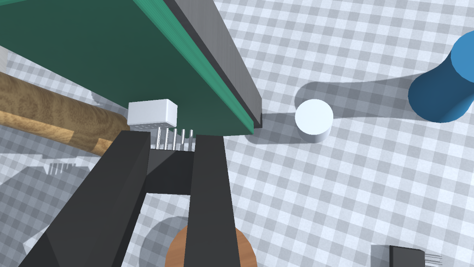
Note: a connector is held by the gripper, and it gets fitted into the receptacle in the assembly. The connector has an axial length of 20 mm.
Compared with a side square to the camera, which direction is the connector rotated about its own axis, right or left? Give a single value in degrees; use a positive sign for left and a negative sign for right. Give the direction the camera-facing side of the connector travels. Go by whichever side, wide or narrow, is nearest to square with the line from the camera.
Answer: 5
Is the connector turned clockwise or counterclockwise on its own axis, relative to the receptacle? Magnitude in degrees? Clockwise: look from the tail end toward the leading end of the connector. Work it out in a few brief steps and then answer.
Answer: Across its leading end, its midline runs from (158, 128) to (192, 131)
Matched to the receptacle, that would run from (160, 130) to (191, 129)
So it's rolled about 22° clockwise
So: Clockwise, 22°
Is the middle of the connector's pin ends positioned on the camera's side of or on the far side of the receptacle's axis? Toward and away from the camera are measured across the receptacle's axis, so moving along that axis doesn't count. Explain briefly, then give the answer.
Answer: Leading end at (175, 129), receptacle at (151, 126)
Gap along the axis ≈ 3.4 mm
Pushed straight in, it lands at (176, 119)
Its miss has a component of 7.8 px towards the camera
Scale that way ≈ 0.75 px/mm
Offset = 7.8 / 0.75 = 10.4 mm
So: Camera's side
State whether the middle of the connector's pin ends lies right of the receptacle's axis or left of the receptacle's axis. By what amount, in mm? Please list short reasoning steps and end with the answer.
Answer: Leading end at (175, 129), receptacle at (151, 126)
Gap along the axis ≈ 3.4 mm
Pushed straight in, it lands at (176, 119)
Its miss has a component of 23.7 px right
Scale that way ≈ 3.04 px/mm
Offset = 23.7 / 3.04 = 7.8 mm
So: Right, 7.8 mm
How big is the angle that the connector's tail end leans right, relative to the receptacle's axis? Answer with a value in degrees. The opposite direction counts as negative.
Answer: -3
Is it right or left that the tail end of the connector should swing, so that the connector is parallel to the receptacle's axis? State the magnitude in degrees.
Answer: Right, 3°
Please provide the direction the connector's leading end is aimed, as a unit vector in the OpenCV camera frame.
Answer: [0.04, -0.97, 0.25]
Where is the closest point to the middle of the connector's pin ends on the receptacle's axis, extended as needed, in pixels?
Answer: (151, 135)
